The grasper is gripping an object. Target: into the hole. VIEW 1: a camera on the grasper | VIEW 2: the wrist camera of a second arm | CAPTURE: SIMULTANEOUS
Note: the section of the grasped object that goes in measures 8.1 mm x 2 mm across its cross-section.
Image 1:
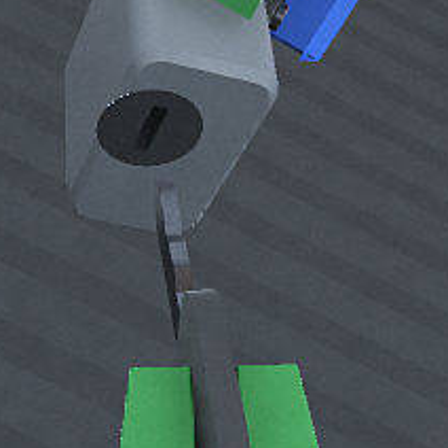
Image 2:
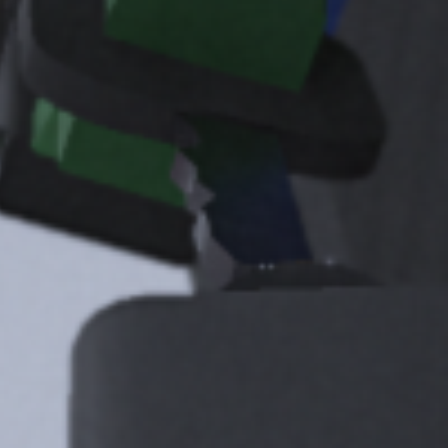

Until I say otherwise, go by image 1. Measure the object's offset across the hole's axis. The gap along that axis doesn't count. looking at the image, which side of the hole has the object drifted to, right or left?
right

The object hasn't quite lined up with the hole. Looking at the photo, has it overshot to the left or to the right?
It has overshot to the right.

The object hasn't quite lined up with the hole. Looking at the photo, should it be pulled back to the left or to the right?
It should be pulled back to the left.

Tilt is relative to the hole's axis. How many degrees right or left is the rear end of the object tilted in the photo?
4° right.

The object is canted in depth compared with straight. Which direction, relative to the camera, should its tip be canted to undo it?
Toward the camera

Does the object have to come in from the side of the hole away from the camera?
No

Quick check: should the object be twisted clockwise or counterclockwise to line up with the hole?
clockwise
